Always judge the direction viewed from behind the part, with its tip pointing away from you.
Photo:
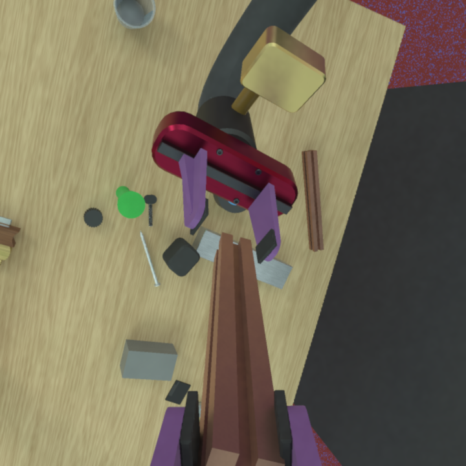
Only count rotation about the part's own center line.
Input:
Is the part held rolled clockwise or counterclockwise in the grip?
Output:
Clockwise
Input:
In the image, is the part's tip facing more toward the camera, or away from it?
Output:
Away
